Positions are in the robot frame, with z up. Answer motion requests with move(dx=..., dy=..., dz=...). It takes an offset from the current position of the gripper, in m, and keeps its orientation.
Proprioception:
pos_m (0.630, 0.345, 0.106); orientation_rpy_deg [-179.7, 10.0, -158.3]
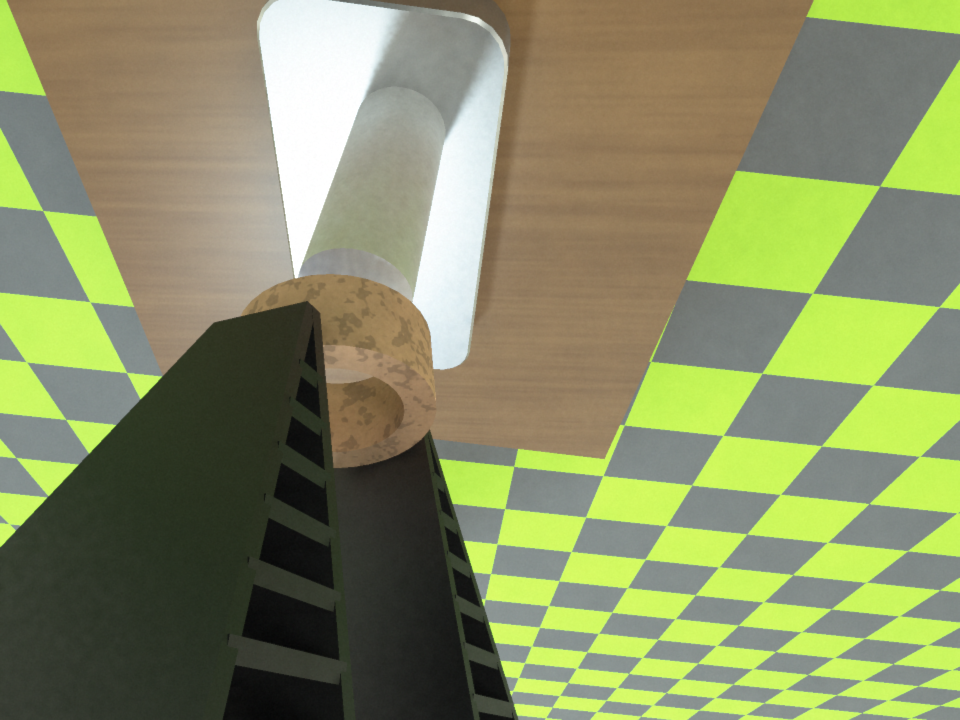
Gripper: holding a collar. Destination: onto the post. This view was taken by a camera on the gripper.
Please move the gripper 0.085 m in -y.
move(dx=0.000, dy=-0.085, dz=0.000)
